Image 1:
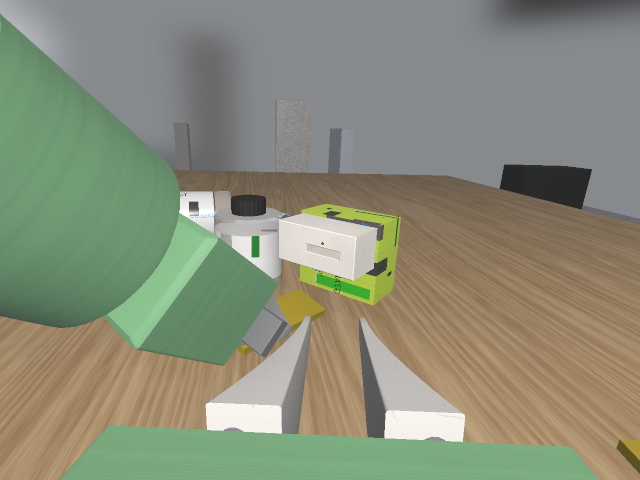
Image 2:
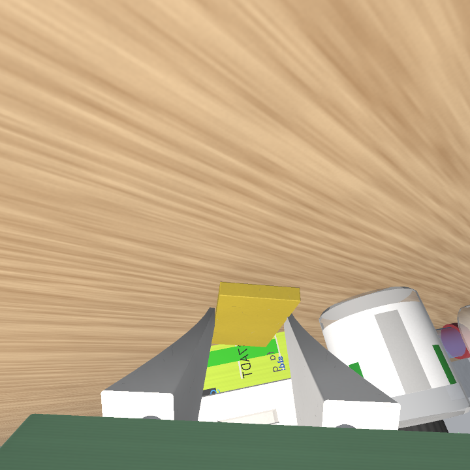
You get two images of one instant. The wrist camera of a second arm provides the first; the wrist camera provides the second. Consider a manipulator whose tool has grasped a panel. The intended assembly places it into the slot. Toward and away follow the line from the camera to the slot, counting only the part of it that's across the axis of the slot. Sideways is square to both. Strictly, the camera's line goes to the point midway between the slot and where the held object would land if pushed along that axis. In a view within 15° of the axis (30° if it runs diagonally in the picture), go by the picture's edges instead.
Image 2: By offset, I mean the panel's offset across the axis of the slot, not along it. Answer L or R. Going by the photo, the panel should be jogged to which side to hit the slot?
R
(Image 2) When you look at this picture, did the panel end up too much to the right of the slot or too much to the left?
left
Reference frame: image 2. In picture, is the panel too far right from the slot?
No
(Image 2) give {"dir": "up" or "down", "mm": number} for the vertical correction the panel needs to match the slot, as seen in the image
{"dir": "down", "mm": 35.2}
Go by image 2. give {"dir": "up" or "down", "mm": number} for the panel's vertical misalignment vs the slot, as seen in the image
{"dir": "up", "mm": 35.2}
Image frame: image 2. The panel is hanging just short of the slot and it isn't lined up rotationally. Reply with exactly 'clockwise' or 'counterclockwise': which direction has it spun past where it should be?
clockwise
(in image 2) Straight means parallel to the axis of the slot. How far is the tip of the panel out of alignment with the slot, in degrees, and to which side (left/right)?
7 degrees, left
